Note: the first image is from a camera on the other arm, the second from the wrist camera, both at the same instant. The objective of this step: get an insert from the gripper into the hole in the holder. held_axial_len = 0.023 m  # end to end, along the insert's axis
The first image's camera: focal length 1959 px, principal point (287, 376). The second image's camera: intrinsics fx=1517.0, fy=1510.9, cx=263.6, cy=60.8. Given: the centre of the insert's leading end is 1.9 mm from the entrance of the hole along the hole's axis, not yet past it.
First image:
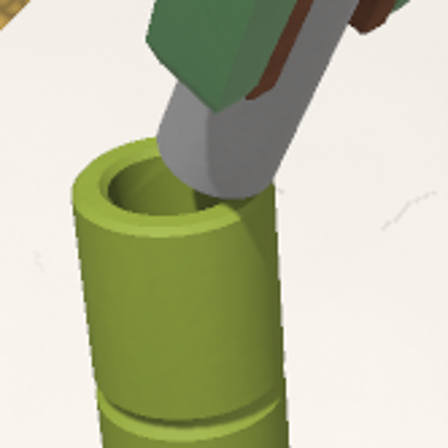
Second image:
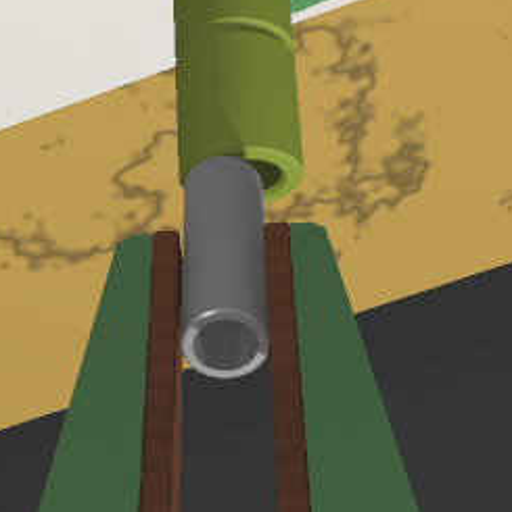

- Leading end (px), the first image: (217, 150)
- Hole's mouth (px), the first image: (172, 179)
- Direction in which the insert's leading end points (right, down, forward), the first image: [-0.32, 0.57, 0.76]
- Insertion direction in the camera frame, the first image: [0.05, 0.82, 0.57]
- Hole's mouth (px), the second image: (241, 180)
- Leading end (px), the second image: (223, 188)
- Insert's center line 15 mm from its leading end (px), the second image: (224, 287)
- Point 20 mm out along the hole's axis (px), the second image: (252, 377)
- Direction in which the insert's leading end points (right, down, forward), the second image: [-0.03, -0.50, 0.87]
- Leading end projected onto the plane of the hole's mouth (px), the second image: (222, 170)
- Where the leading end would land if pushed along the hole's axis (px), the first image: (219, 178)

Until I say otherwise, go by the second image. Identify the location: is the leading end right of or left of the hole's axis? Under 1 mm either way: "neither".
Left

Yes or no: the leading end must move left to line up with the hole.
No

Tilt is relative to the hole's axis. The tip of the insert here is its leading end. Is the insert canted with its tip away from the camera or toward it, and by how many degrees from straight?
Tip away from the camera, 27.9°

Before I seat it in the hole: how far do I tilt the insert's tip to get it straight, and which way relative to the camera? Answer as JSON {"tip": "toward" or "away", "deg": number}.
{"tip": "toward", "deg": 27.9}

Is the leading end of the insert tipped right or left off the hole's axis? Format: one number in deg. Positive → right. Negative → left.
0.9

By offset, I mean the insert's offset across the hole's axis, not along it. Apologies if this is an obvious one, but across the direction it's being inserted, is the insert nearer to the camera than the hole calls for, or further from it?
nearer

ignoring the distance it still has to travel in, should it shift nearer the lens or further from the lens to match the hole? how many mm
further from the lens, 2 mm
